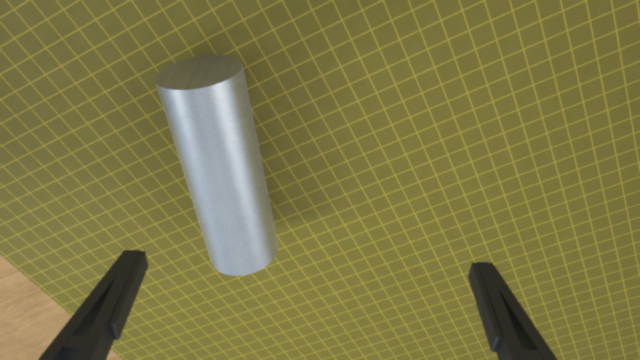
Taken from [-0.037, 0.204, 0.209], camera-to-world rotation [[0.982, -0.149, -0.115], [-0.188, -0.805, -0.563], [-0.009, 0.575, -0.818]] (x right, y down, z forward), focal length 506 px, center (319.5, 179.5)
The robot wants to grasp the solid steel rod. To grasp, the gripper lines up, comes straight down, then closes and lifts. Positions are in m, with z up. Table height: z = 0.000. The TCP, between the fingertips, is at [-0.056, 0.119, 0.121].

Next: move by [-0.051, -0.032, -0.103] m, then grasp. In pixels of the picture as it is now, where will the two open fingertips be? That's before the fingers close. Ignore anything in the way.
[134, 163] and [305, 169]

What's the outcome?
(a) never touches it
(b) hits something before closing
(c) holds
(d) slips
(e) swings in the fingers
c

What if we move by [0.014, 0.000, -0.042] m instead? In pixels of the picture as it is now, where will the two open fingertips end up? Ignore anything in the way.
[229, 156] and [483, 166]

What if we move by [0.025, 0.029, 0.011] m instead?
[195, 169] and [614, 184]

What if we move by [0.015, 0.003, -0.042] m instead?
[231, 144] and [488, 154]

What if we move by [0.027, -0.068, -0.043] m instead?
[313, 298] and [517, 305]

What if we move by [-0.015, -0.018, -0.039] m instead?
[160, 219] and [397, 228]

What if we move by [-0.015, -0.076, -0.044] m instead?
[216, 322] and [410, 328]

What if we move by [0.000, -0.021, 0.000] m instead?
[177, 315] and [471, 325]

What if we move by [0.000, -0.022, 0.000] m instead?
[179, 317] and [471, 327]
